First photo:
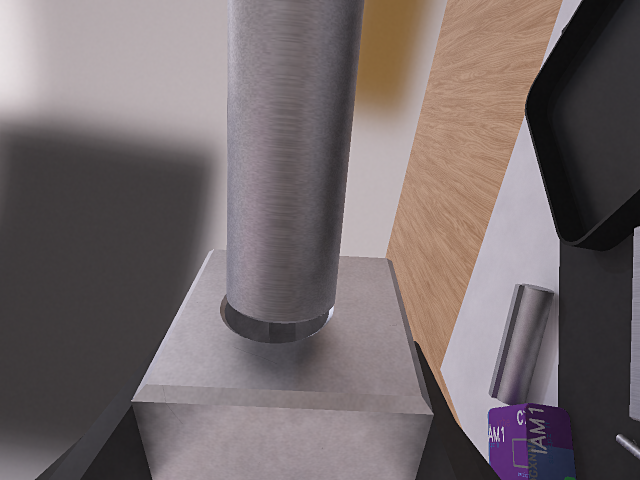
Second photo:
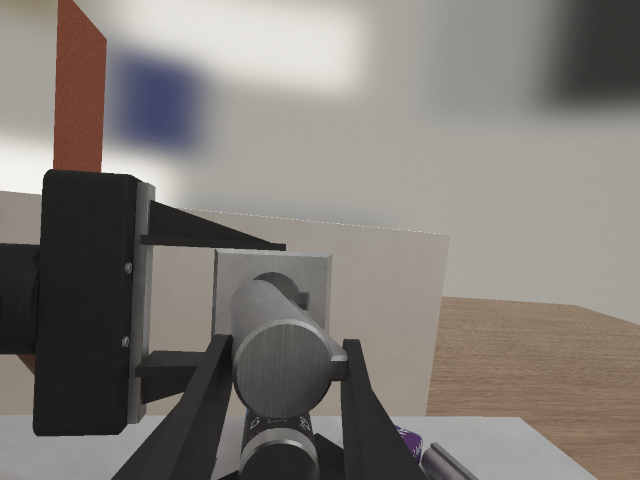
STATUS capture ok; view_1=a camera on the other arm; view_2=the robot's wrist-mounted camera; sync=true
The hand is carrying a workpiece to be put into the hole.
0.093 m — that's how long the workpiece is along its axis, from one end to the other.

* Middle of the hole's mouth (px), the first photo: (277, 304)
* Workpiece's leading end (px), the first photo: (281, 299)
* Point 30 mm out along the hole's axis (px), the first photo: (277, 187)
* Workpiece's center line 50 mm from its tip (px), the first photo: (294, 49)
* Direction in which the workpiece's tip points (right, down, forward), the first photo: [-0.08, 0.94, 0.32]
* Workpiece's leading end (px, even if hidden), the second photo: (256, 305)
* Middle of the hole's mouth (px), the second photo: (272, 301)
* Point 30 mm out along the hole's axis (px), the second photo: (265, 310)
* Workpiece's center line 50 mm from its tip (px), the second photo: (267, 329)
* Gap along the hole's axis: 6.2 mm
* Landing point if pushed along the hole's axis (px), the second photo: (258, 303)
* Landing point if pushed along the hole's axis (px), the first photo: (281, 321)
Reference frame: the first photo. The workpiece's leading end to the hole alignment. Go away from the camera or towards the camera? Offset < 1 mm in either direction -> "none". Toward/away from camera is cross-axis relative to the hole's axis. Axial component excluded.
Away
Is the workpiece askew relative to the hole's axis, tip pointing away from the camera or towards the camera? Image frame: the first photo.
Towards
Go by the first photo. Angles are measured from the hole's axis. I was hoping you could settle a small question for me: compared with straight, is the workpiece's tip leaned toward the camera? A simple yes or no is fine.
Yes
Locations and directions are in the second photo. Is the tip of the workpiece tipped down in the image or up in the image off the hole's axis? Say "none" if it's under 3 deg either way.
none
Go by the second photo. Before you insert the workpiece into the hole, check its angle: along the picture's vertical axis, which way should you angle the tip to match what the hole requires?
Down
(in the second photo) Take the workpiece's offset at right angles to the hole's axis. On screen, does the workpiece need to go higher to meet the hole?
Yes
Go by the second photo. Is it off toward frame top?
No
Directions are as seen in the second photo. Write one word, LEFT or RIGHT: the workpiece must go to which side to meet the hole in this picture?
RIGHT
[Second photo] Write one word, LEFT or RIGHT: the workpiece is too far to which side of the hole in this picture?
LEFT
